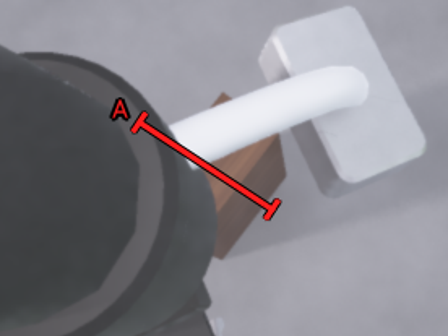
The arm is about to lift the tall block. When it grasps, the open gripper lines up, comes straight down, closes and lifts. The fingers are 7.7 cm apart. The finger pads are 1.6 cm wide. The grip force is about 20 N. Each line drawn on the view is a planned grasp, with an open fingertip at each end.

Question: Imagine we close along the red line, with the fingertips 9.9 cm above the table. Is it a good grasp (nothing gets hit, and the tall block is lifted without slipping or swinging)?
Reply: Yes.
